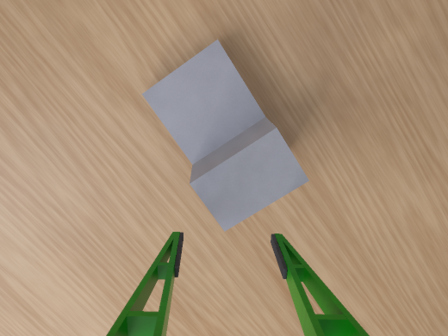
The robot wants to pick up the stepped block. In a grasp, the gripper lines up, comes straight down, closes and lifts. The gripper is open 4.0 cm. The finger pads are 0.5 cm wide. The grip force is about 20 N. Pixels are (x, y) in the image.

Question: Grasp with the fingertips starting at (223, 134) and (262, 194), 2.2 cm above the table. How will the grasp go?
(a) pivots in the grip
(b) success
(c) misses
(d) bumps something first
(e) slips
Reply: b
